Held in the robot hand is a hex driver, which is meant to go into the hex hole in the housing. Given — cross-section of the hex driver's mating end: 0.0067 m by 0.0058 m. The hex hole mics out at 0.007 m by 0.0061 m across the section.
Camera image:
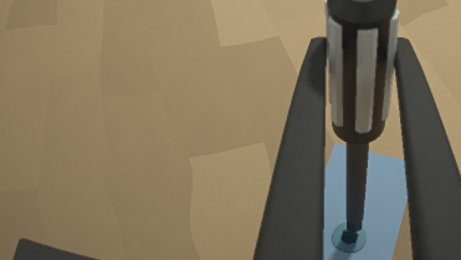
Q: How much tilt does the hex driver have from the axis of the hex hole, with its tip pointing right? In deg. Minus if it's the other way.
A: 3

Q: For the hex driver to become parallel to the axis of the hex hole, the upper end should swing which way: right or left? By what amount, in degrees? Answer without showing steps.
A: right, 3 deg

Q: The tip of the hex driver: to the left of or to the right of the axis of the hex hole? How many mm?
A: right, 1 mm

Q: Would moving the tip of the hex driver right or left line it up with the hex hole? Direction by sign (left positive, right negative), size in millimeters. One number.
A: 1

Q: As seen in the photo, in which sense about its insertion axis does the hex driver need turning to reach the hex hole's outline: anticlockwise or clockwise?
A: clockwise

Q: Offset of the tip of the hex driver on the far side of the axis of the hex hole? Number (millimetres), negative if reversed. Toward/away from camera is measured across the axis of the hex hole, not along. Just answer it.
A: 3

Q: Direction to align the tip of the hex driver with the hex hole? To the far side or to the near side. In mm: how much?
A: near side, 3 mm

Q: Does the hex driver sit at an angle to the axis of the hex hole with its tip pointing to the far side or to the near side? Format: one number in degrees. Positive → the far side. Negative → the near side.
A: -1

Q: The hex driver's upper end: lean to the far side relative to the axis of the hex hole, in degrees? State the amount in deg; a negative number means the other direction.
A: 1

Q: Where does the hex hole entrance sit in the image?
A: (349, 236)

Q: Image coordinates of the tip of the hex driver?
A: (354, 226)

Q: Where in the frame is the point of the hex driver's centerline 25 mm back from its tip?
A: (355, 201)

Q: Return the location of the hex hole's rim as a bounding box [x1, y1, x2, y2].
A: [341, 229, 357, 243]

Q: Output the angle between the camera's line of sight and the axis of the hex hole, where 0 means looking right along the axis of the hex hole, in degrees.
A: 19 deg

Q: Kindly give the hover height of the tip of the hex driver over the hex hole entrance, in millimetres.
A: 7 mm

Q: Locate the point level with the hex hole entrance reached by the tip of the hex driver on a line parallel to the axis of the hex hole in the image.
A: (353, 231)

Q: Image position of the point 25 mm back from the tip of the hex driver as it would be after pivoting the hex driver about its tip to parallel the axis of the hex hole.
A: (358, 203)

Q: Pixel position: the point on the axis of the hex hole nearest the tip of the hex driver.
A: (350, 231)
